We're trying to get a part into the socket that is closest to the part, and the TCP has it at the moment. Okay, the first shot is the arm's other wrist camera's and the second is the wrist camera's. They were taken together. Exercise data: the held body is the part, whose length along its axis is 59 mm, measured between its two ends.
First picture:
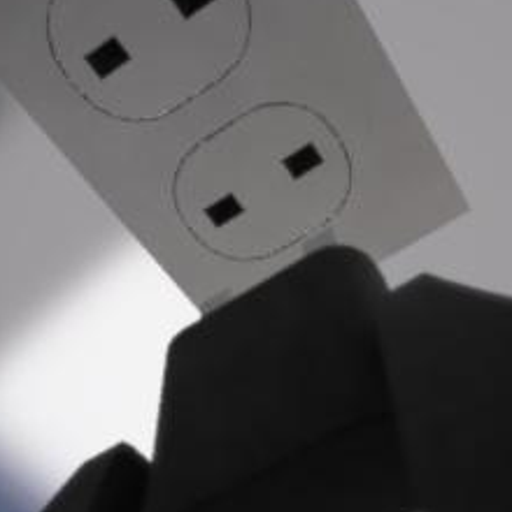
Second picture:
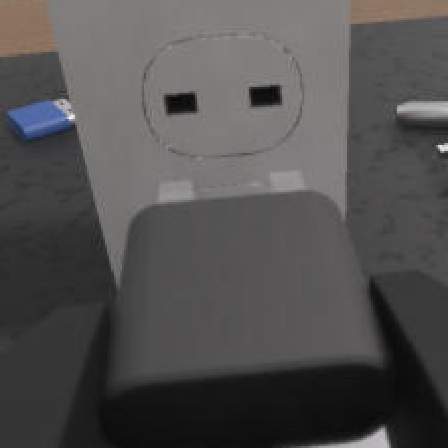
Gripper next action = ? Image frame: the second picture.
It's lined up and straight, so slide it straight in.
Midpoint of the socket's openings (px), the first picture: [262, 186]
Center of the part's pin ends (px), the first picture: [270, 272]
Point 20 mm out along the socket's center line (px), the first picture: [266, 222]
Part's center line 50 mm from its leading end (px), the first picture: [289, 467]
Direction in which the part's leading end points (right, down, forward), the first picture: [-0.08, -0.52, 0.85]
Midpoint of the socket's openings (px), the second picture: [223, 100]
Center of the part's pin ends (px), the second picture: [230, 183]
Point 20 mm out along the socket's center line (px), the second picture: [226, 133]
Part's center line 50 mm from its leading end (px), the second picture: [247, 365]
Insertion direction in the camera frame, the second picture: [-0.08, -0.57, 0.82]
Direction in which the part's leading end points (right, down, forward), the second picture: [-0.08, -0.57, 0.81]
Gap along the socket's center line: 0.0424 m
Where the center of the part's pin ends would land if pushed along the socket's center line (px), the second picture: [223, 101]
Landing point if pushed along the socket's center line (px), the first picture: [262, 184]
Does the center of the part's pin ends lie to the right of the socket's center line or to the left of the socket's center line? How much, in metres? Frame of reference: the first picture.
Left, 0.0002 m
